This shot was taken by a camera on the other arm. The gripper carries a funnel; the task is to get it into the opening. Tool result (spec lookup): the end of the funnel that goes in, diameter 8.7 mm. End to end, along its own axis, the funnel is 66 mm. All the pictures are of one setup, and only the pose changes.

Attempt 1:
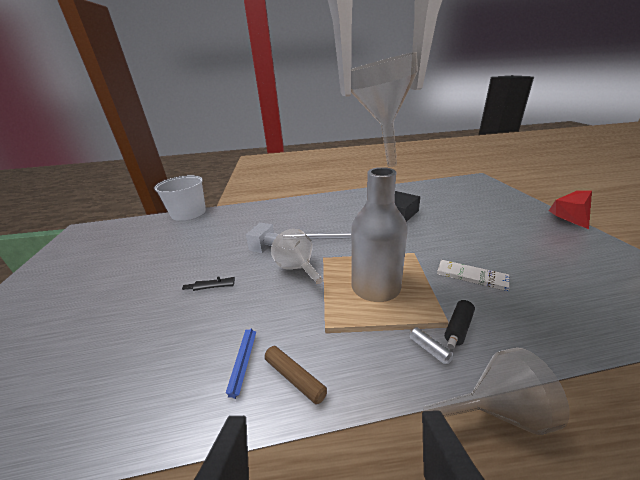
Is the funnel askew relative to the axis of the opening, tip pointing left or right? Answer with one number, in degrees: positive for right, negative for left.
+10
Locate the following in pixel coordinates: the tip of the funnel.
(392, 165)

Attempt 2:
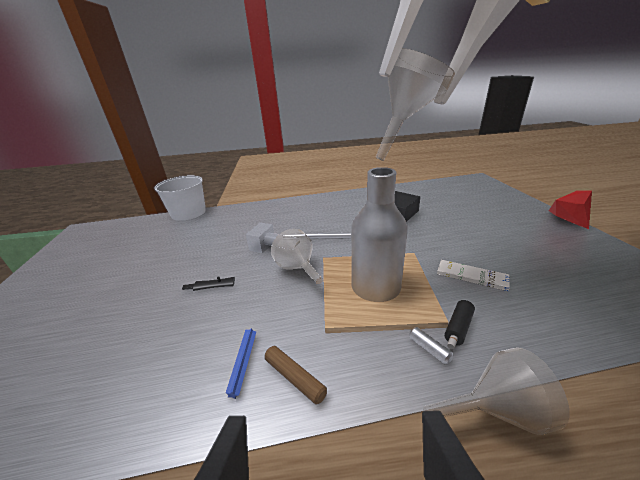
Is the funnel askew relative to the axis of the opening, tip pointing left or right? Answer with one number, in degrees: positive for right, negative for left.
-23
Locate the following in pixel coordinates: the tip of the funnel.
(379, 159)

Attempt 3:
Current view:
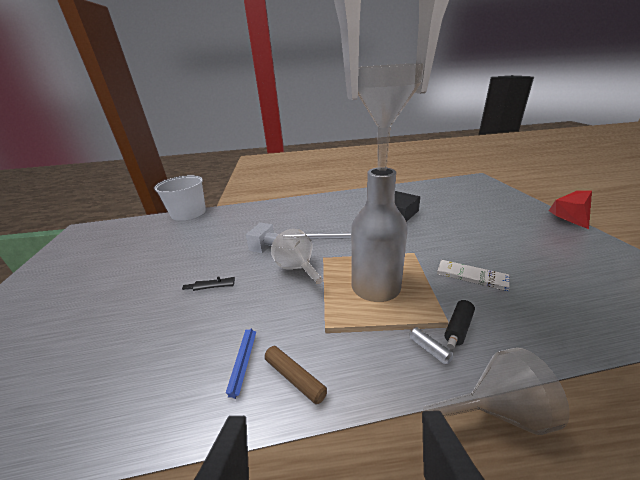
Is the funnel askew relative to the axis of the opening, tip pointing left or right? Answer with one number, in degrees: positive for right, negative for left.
0
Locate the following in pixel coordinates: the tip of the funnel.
(382, 169)

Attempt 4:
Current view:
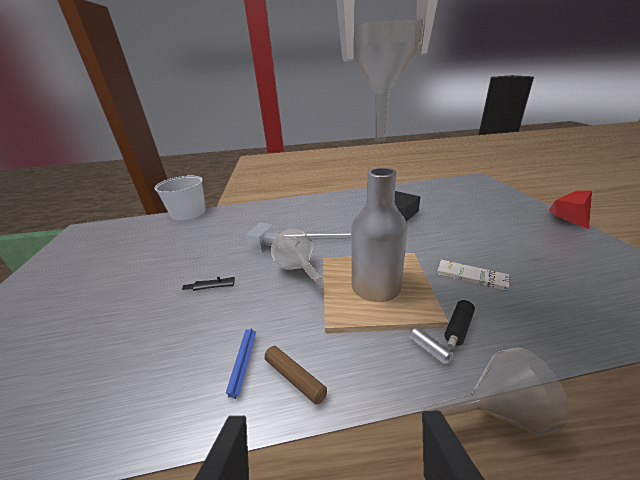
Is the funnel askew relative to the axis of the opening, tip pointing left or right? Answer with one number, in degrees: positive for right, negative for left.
0
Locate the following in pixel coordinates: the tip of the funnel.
(379, 140)

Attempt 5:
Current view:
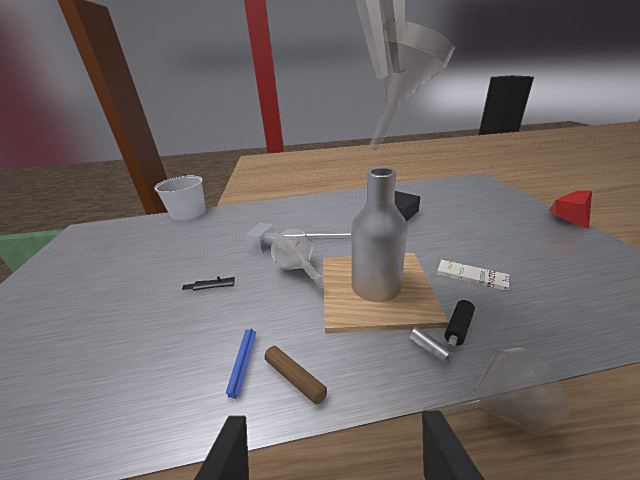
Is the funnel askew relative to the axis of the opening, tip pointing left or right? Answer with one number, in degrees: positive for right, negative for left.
-21
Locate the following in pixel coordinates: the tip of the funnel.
(373, 149)

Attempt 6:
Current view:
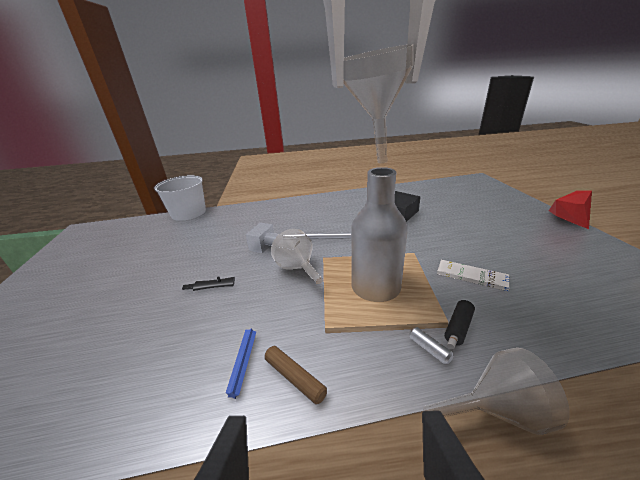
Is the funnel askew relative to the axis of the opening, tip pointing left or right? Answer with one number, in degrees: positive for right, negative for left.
+7
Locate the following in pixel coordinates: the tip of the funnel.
(382, 161)

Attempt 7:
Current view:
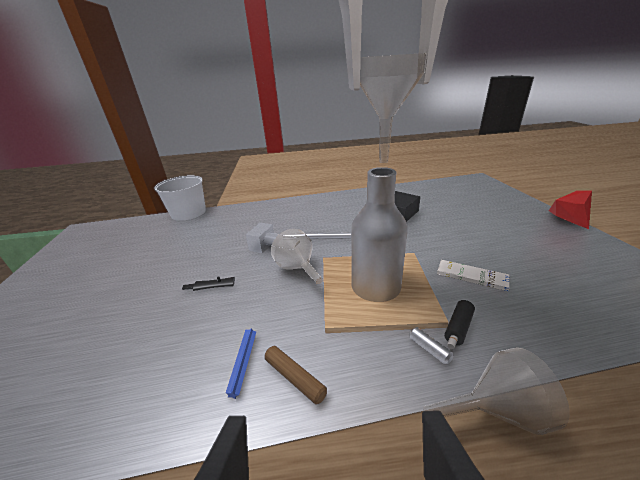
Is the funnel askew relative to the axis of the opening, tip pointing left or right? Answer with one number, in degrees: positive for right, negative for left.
0
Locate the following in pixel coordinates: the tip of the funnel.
(383, 161)

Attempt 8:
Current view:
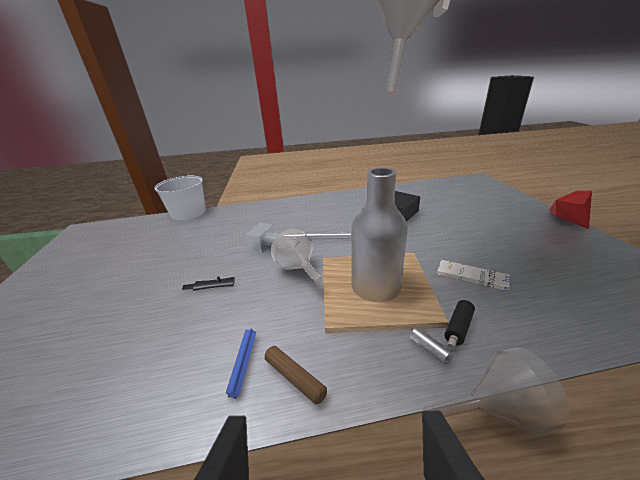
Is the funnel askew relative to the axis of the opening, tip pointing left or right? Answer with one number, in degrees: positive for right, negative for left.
-6
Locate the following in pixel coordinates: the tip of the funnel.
(391, 93)
